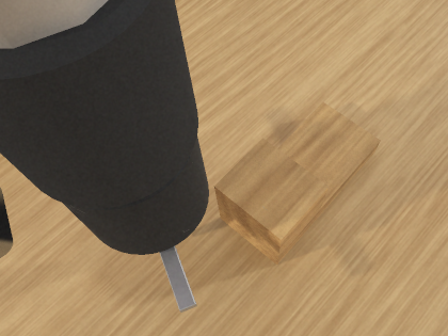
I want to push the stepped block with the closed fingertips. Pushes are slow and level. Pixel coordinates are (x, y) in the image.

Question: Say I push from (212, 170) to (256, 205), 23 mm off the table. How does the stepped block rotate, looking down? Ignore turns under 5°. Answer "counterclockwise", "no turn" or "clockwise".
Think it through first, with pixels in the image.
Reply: In the image, it goes mostly right.
The center of mass is at (288, 186).
The push's line passes below the center of mass.
Pushing right, below the center of mass, turns it counterclockwise.
Answer: counterclockwise
